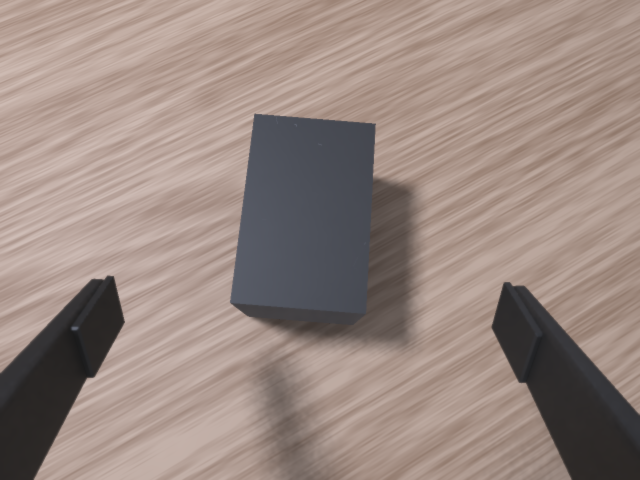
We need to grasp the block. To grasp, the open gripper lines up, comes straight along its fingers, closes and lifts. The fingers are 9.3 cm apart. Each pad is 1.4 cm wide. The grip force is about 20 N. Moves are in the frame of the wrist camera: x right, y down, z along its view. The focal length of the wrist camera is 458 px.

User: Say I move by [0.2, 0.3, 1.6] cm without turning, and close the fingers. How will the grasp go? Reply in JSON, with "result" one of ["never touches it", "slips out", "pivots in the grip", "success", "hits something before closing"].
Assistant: {"result": "never touches it"}

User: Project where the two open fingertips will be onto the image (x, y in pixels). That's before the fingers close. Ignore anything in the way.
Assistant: [150, 302] and [481, 307]

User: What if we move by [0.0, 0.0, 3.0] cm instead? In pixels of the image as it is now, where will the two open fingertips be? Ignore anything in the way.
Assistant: [162, 286] and [459, 291]

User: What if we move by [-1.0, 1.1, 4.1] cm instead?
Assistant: [143, 316] and [419, 320]

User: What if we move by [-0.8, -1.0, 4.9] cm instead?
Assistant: [157, 252] and [420, 257]

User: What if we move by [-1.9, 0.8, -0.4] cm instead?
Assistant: [34, 332] and [425, 338]

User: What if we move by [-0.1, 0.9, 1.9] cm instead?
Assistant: [144, 321] and [465, 326]

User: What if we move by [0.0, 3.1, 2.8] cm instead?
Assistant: [159, 388] and [462, 391]

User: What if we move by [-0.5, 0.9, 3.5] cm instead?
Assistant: [153, 314] and [441, 318]

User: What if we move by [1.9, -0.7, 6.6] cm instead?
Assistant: [242, 258] and [480, 262]
